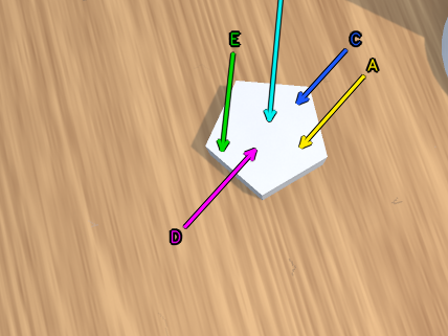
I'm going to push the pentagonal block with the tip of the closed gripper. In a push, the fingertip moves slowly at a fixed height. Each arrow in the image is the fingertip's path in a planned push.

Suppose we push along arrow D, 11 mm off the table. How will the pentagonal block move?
It slides along with almost no turn.
